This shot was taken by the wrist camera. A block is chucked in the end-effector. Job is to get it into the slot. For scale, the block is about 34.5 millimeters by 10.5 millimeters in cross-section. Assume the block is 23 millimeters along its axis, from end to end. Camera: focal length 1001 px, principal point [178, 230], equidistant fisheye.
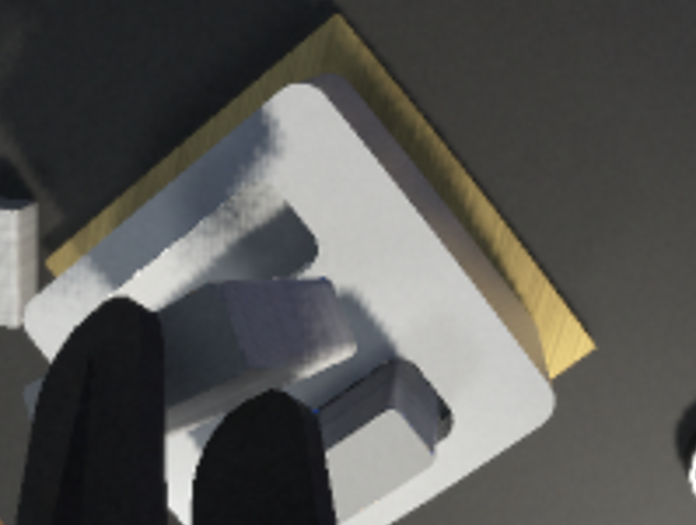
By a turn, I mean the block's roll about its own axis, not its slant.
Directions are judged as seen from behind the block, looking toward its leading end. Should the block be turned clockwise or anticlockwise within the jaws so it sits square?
Anticlockwise
